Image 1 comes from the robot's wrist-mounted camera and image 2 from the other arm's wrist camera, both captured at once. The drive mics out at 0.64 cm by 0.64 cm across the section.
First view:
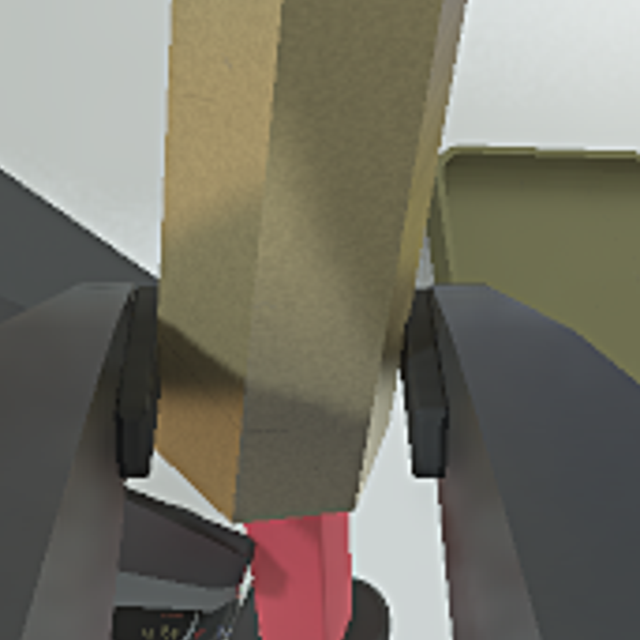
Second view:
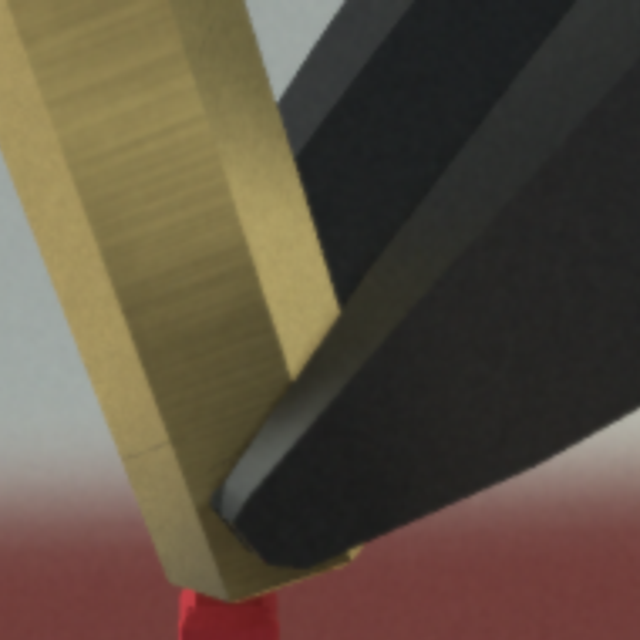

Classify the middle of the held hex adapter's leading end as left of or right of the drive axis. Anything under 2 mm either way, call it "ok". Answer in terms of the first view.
ok
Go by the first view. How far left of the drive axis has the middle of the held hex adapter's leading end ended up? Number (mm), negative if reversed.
1.3
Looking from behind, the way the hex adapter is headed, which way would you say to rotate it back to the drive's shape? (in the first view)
Clockwise.
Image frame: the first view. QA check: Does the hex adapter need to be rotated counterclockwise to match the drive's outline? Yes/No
No
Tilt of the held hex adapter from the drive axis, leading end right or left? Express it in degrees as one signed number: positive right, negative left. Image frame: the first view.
-8.0
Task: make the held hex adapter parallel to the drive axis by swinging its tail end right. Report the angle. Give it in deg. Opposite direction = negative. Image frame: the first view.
-8.0
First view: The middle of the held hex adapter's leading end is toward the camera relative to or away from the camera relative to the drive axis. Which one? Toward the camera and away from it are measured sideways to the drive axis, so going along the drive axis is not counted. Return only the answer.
Toward
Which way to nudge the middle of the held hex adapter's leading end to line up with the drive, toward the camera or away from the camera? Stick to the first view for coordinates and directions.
Away
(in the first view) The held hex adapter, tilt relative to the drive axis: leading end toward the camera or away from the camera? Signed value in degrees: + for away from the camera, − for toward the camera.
-17.4
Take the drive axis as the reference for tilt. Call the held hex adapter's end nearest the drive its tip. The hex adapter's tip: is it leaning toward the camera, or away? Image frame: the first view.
toward
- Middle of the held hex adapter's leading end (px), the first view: (272, 438)
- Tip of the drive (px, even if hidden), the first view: (289, 409)
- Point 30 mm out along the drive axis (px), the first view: (270, 169)
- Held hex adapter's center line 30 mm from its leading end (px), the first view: (315, 56)
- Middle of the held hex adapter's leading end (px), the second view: (283, 547)
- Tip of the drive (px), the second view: (229, 594)
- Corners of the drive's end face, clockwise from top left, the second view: (189, 578), (268, 578), (270, 609), (187, 609)
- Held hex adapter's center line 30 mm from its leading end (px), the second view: (113, 56)
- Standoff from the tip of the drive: 3.1 mm
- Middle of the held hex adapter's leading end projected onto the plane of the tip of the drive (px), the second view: (282, 592)
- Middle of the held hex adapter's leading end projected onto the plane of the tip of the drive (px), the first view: (274, 456)
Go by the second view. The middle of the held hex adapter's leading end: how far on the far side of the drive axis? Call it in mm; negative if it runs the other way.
0.3
